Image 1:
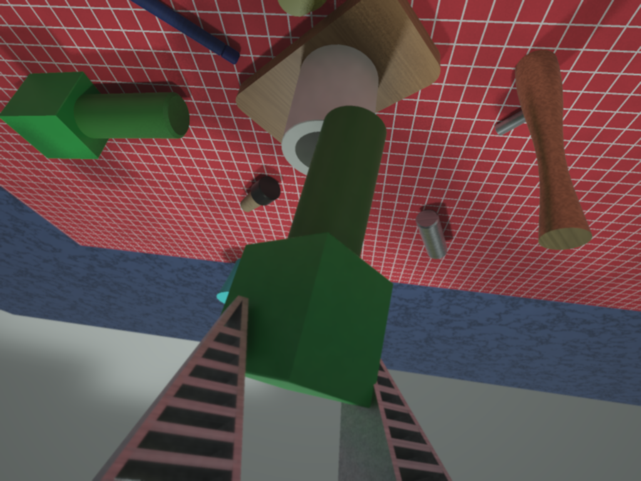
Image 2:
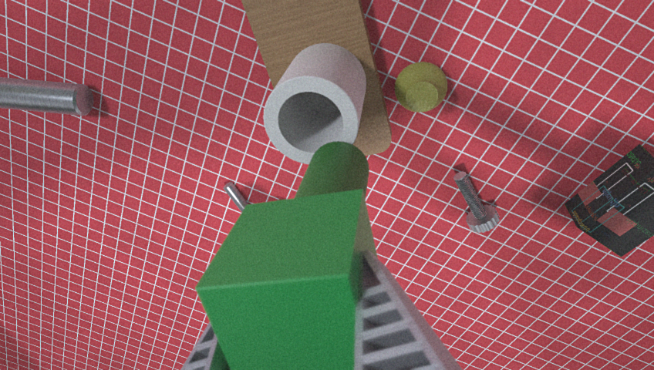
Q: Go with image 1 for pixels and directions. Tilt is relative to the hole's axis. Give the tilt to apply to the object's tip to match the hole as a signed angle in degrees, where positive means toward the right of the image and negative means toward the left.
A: -5°
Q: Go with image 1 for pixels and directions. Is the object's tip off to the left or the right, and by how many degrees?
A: The right, 5°
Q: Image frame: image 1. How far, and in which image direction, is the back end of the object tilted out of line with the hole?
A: 5° to the left
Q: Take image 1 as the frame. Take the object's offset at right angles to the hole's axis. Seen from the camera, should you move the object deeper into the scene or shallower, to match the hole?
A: Deeper
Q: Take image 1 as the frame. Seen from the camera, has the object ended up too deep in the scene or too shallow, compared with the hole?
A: Too shallow
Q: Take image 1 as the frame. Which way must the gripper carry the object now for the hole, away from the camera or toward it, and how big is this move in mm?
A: Away from the camera, 22 mm.
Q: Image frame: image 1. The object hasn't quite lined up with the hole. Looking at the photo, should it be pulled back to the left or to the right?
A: It should be pulled back to the left.
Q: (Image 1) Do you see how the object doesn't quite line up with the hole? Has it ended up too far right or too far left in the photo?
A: It's ended up too far right.
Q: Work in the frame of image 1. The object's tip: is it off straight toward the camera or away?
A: Toward, by 3°.
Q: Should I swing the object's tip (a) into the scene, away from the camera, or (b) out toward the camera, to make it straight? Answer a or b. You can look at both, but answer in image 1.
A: a
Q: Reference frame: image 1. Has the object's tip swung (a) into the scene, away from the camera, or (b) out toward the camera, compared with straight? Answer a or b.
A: b
